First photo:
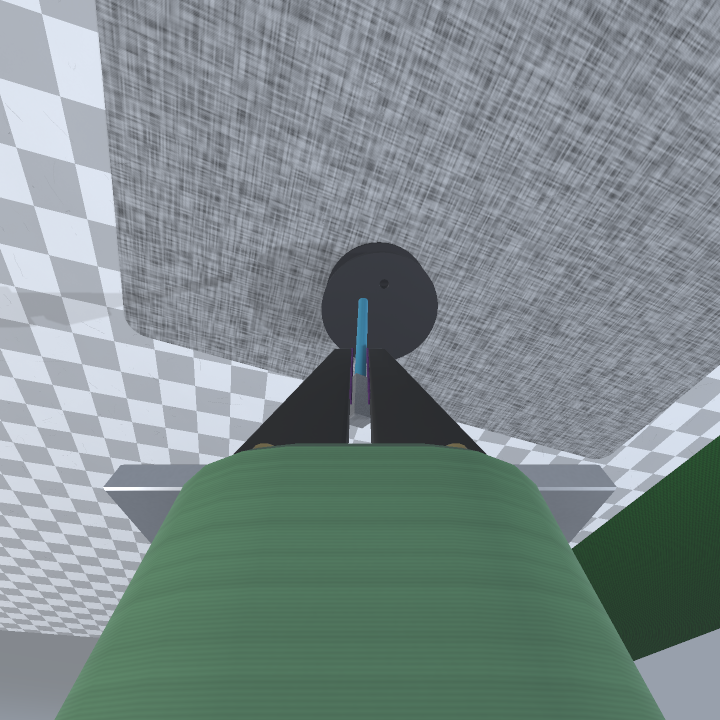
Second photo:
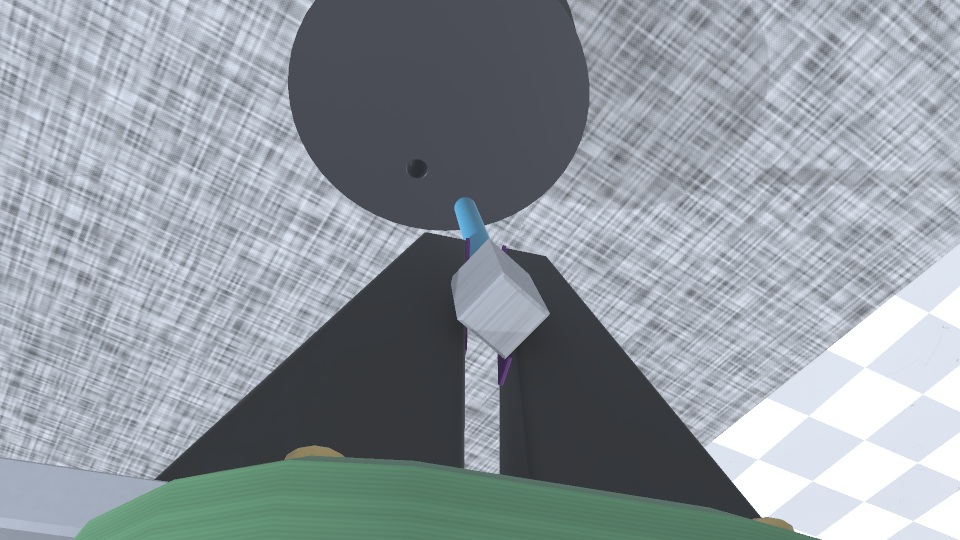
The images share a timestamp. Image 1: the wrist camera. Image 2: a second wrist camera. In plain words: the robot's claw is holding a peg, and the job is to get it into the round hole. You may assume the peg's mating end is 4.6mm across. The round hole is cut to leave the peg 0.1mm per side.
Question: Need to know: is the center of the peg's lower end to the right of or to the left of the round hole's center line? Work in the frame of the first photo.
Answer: left
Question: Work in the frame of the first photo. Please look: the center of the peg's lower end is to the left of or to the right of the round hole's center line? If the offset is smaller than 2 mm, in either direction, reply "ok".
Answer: left
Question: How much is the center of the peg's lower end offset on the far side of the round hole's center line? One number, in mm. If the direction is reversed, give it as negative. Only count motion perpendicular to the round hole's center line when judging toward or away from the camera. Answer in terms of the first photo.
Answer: 1.2
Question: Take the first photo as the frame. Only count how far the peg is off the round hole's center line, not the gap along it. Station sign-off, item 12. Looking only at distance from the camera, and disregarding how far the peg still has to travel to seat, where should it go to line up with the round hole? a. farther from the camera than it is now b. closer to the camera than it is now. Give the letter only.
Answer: b
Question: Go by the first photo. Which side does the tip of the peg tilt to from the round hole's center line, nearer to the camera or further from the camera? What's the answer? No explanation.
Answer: nearer
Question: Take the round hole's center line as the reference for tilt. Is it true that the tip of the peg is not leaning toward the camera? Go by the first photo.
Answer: No
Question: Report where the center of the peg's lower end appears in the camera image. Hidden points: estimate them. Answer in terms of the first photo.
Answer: x=363, y=300
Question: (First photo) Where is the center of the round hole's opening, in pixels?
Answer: x=384, y=284
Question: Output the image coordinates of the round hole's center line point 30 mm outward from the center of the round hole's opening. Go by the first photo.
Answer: x=388, y=304
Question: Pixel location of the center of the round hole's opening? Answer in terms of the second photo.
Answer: x=417, y=168
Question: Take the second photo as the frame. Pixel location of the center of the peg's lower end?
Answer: x=465, y=207
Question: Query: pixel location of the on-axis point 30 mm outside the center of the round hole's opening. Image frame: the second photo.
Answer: x=404, y=240
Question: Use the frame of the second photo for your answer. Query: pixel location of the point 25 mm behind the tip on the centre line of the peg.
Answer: x=475, y=237
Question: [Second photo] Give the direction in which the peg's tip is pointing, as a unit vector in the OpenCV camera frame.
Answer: [-0.10, -0.30, 0.95]
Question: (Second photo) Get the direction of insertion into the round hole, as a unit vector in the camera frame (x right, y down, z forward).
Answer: [0.01, -0.59, 0.81]
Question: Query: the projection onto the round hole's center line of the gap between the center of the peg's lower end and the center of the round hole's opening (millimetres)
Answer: 17.5
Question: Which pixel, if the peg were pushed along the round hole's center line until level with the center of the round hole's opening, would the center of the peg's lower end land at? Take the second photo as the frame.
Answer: x=467, y=168
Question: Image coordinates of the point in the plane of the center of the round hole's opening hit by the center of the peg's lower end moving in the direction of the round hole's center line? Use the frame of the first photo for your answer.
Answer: x=363, y=289
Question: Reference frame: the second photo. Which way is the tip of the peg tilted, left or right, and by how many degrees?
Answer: Left, 4 degrees
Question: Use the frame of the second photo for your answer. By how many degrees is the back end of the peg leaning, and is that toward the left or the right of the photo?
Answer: 4°, toward the right.
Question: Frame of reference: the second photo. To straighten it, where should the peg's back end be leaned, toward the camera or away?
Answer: It should be leaned away from the camera.
